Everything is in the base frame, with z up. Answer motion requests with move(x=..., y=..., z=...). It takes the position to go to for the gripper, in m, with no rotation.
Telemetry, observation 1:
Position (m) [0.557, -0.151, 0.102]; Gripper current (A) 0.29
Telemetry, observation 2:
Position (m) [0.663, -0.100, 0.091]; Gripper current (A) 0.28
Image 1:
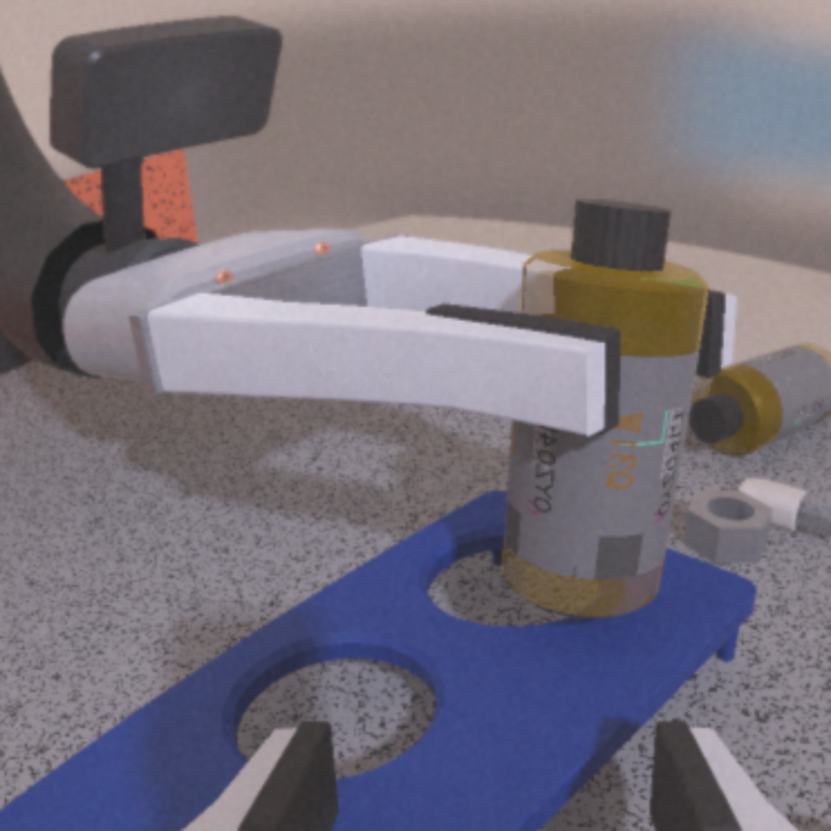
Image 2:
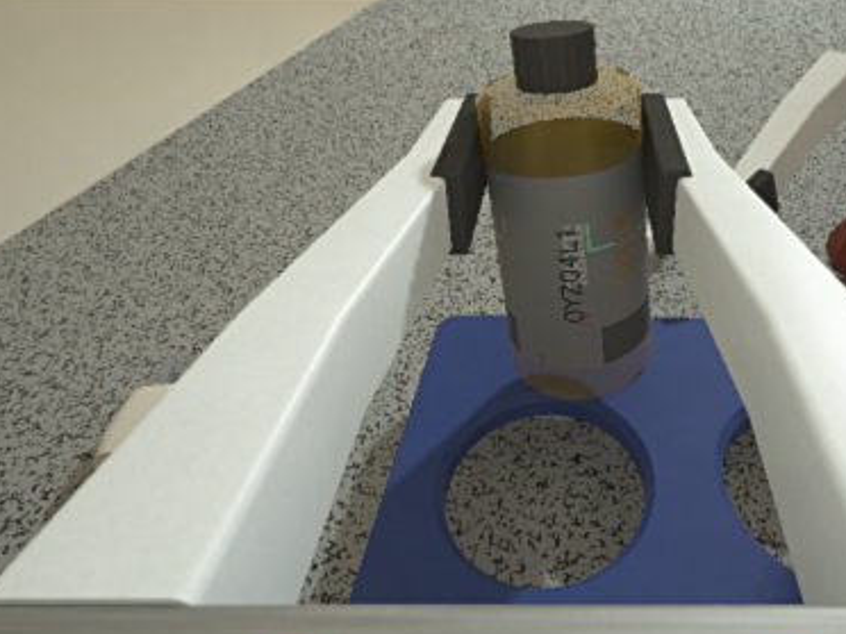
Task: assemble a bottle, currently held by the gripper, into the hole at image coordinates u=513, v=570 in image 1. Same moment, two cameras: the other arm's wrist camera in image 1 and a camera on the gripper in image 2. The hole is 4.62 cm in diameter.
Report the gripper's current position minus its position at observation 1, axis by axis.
[0.106, 0.051, -0.011]

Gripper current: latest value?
0.28 A
